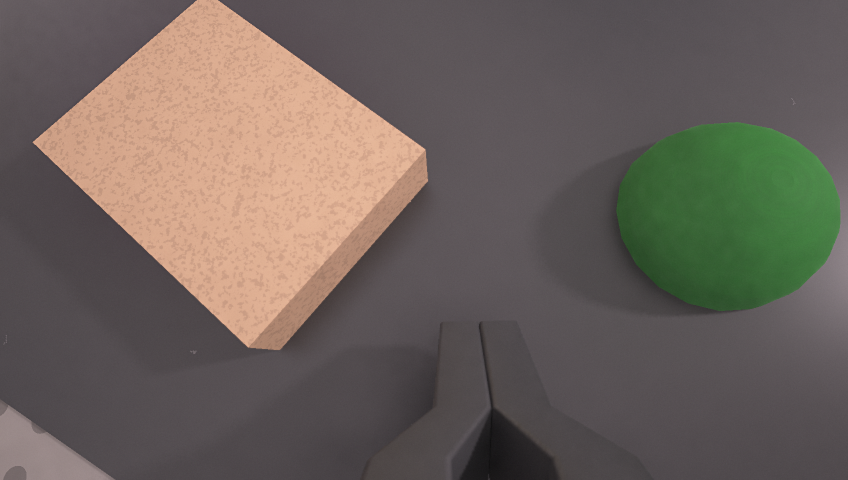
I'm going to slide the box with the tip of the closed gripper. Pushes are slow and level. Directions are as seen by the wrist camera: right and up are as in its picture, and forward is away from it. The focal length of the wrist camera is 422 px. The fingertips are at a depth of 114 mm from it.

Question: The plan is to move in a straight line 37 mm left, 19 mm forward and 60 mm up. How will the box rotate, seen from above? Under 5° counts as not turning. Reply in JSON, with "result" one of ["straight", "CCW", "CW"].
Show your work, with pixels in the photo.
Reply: The push goes from (478, 356) to (351, 149).
In the photo, it goes mostly up.
The center of mass is at (241, 162). Projected to the push's height, it's at (244, 165).
The push's line passes right of the center of mass.
Pushing up, right of the center of mass, turns it counterclockwise.
Answer: {"result": "CCW"}
